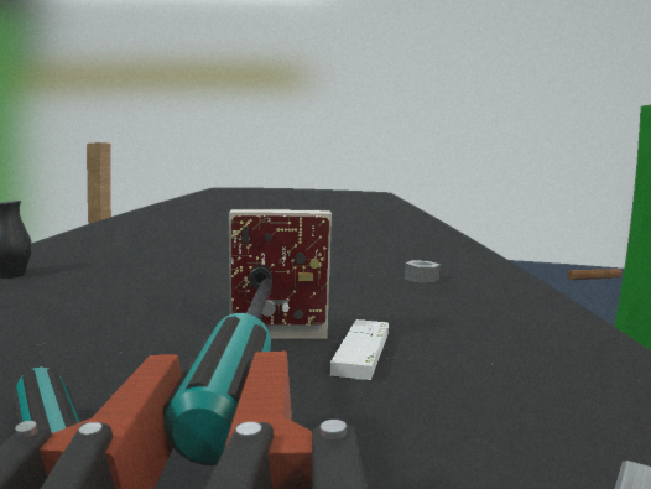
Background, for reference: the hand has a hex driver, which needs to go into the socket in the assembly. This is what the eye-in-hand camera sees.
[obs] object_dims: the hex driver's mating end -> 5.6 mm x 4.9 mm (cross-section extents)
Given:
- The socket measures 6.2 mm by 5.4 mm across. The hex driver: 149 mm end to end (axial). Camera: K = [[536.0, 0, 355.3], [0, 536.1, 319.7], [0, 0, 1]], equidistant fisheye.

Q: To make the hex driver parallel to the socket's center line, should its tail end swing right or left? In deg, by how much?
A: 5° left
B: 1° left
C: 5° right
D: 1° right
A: C
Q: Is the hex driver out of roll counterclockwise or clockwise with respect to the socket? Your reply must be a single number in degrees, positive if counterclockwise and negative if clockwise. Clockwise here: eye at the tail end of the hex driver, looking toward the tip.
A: 4
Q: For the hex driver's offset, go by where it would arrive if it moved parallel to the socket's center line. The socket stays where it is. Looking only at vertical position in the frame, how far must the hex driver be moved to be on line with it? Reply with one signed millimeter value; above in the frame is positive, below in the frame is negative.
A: +1.0 mm
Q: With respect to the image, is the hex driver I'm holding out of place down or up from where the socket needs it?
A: down
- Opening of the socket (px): (260, 278)
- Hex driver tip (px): (267, 283)
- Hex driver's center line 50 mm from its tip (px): (254, 312)
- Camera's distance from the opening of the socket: 27.0 cm
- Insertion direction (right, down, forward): [-0.14, -0.30, 0.94]
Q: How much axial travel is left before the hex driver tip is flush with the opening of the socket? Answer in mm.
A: Hard to tell when looking along the axis: about 0 to 21 mm. A look from the side would settle it.
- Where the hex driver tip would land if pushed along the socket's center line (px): (267, 280)
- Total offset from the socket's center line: 3.7 mm
